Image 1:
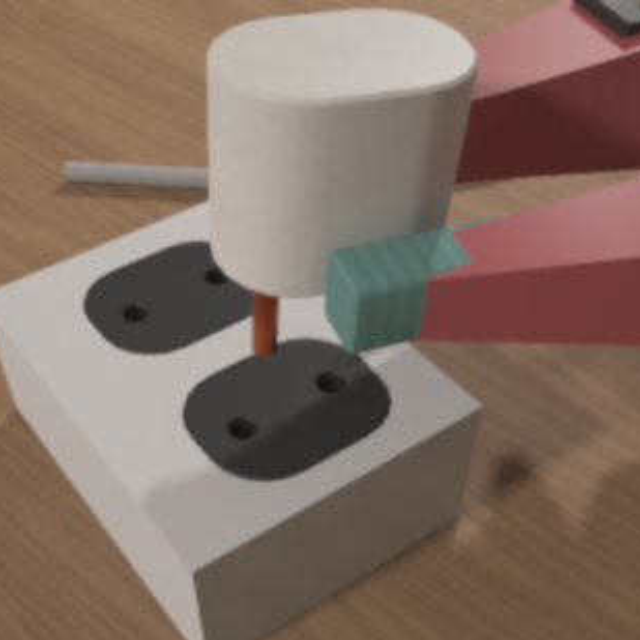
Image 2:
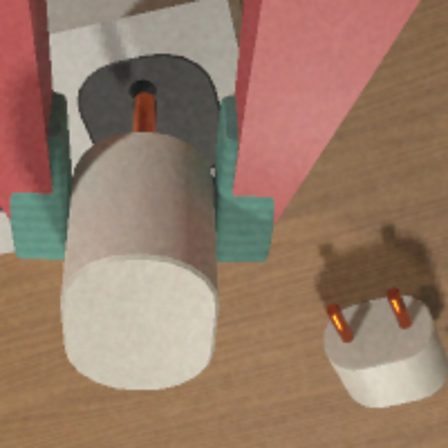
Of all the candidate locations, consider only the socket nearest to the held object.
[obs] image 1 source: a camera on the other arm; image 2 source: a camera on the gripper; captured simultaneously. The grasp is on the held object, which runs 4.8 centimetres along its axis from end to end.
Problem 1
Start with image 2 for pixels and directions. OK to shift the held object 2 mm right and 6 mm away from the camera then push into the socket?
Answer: No. Swing the held object's back end 4° away from the camera, pivoting on its leading end. Roll it 16° counterclockwise, as seen from its back end. Then make that move, and guide it straight in.
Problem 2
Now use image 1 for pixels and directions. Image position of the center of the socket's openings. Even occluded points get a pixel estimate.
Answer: (287, 404)
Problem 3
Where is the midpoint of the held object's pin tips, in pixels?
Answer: (317, 340)
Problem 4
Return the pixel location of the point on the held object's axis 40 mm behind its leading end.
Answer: (338, 110)
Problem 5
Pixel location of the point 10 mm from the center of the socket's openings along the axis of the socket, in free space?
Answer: (286, 362)
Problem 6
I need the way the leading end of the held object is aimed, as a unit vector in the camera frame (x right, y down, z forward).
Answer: [-0.04, 0.66, 0.75]
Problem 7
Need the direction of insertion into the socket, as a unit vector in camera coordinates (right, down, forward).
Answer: [0.03, 0.62, 0.78]
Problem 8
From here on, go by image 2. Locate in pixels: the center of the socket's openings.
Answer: (154, 124)
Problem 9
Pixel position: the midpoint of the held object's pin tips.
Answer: (144, 139)
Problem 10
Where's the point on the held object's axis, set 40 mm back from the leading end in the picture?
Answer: (140, 293)
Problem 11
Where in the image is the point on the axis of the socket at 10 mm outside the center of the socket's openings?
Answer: (155, 158)
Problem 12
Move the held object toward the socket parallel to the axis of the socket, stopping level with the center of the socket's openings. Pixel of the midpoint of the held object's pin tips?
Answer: (144, 101)
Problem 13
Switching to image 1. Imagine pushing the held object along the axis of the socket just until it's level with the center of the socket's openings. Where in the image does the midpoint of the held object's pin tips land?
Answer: (316, 387)
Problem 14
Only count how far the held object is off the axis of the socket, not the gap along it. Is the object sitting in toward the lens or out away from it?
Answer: out
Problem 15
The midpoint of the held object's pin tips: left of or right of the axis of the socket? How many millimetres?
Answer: right, 5 mm
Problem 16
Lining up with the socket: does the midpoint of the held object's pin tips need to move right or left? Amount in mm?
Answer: left, 5 mm
